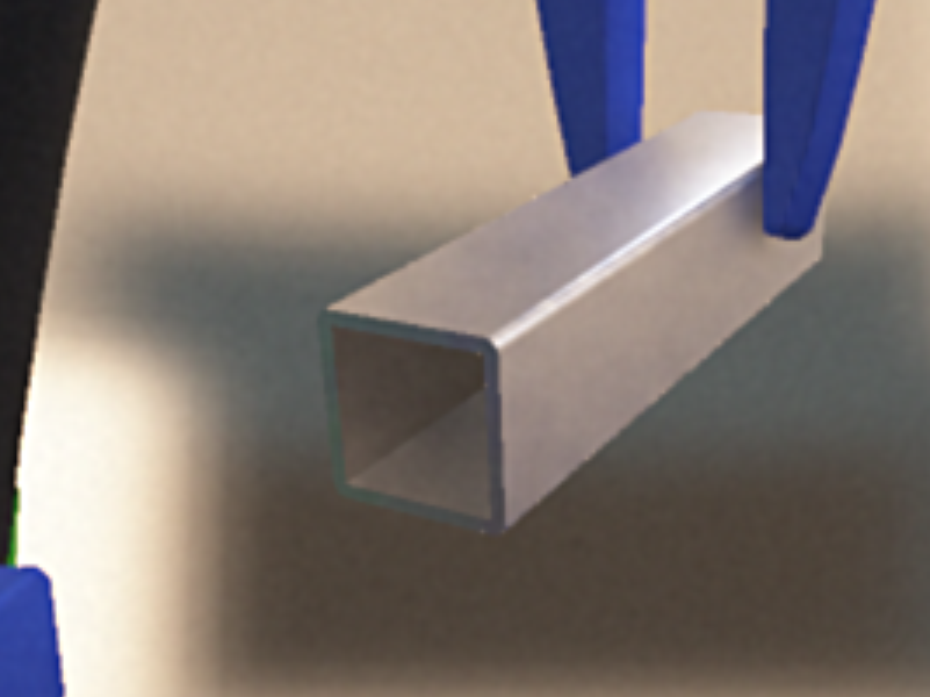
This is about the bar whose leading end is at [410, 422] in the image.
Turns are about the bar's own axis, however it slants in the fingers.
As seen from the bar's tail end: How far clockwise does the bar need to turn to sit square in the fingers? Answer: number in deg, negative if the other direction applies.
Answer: 12
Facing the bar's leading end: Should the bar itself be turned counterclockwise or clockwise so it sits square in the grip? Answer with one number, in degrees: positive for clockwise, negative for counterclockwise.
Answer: -12
